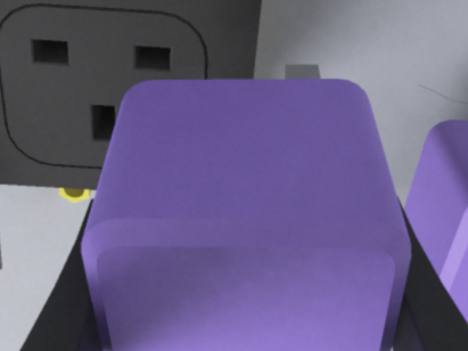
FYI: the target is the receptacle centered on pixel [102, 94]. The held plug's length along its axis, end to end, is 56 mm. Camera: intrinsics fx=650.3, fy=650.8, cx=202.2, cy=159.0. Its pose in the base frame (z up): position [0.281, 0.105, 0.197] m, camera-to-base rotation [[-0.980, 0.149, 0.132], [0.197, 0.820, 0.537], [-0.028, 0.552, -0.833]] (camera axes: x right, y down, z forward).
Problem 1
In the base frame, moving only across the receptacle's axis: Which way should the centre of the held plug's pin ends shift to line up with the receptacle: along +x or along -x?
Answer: +x
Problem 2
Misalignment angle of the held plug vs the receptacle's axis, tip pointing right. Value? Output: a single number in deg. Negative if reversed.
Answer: 0.9
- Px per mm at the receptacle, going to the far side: 3.9
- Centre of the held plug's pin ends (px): [244, 113]
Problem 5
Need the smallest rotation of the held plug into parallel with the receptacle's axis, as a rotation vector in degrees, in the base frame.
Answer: [3, -2, 0]
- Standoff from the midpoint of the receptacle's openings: 11.7 mm
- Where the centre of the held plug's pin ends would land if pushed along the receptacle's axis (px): [243, 87]
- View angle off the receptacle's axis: 29.6°
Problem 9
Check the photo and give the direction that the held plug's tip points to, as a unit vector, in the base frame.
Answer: [-0.04, -0.05, -1.00]
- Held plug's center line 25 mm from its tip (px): [244, 191]
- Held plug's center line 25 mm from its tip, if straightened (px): [248, 185]
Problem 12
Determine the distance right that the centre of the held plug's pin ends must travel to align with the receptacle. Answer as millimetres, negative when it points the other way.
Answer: -30.4
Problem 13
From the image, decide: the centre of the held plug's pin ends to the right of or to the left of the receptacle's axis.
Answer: Right
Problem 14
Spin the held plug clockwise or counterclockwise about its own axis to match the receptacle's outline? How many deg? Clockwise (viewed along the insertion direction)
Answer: Clockwise, 5.3°
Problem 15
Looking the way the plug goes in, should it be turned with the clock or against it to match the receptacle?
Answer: With it
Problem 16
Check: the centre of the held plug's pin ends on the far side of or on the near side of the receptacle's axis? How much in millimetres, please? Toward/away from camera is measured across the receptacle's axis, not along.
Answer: Near side, 7.0 mm
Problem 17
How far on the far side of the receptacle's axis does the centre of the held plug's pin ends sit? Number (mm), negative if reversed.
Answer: -7.0
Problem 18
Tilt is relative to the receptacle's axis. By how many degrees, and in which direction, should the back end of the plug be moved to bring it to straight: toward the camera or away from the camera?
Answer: 3.6°, toward the camera
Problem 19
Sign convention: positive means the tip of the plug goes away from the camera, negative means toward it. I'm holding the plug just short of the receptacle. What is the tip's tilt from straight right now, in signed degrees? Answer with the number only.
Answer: -3.6
